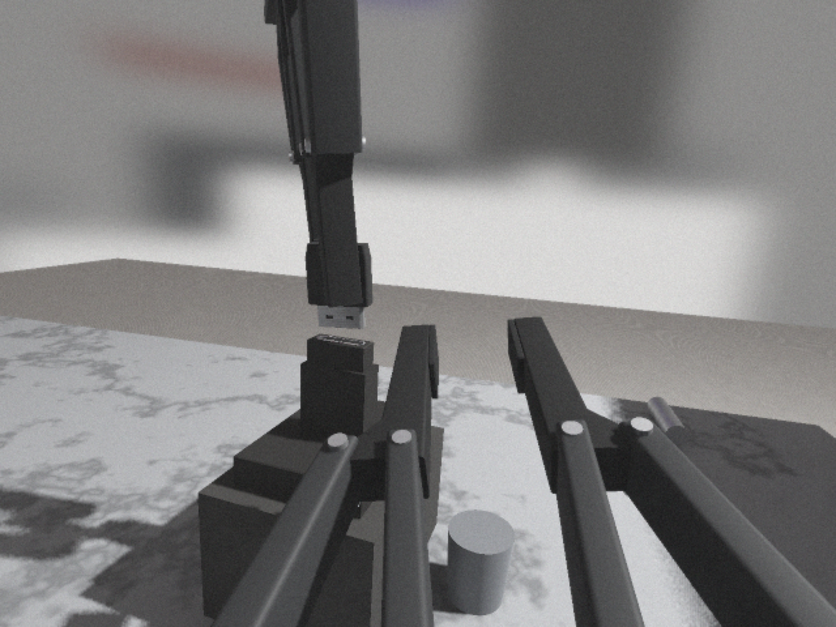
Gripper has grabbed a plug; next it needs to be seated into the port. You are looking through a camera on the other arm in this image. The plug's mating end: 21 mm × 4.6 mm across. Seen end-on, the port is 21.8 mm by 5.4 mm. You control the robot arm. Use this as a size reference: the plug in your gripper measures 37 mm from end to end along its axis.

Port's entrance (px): (340, 340)
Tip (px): (341, 326)
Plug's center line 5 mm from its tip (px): (341, 315)
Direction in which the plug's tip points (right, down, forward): [0.00, 0.96, 0.29]
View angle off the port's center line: 73°
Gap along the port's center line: 0.7 cm
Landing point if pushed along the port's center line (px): (341, 341)
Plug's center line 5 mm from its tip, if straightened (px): (342, 315)

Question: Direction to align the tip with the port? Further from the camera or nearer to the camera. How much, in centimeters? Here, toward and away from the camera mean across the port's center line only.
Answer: Further, 0.2 cm

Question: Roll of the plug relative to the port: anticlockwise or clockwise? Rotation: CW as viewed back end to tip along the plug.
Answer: Anticlockwise

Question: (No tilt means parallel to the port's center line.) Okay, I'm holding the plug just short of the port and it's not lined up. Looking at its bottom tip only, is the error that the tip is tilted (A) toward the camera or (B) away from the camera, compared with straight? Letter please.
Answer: B

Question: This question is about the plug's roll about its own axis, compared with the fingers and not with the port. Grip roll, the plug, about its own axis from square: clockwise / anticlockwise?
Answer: Clockwise
